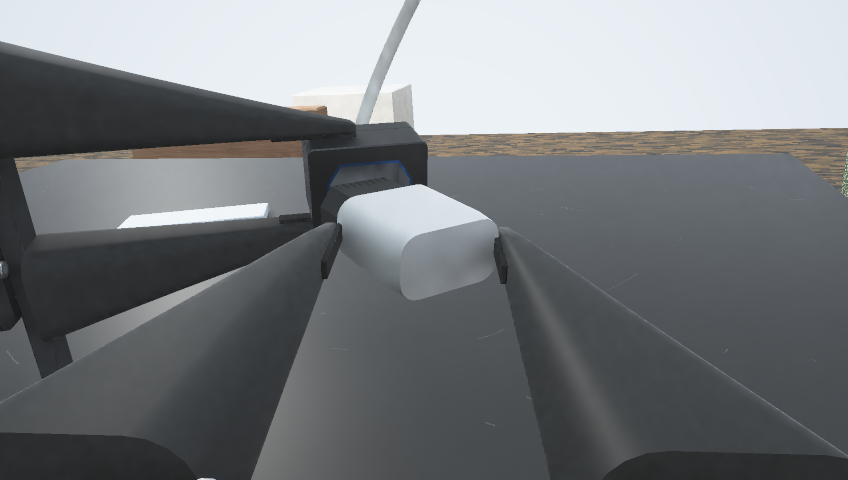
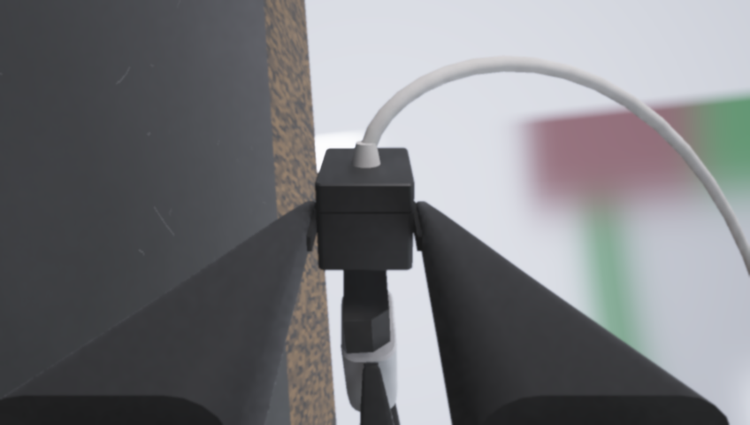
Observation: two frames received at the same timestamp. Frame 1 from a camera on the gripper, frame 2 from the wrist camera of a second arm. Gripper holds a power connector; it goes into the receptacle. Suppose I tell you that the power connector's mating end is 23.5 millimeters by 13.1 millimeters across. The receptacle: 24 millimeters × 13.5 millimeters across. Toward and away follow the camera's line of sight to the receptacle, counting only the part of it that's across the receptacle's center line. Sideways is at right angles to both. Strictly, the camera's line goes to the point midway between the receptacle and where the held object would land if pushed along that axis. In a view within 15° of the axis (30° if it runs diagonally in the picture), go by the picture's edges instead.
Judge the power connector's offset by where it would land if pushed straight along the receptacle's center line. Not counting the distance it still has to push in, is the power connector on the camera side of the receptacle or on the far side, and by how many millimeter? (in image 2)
On the camera side, 5.4 mm.
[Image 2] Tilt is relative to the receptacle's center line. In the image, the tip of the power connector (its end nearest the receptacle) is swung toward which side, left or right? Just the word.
left
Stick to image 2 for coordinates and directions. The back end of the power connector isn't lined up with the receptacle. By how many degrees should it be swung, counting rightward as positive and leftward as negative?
-2.6°
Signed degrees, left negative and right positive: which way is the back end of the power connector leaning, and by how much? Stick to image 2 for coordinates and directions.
+2.6°
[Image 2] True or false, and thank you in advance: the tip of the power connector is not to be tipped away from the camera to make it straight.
False
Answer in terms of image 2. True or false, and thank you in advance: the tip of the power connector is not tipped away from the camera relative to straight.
True
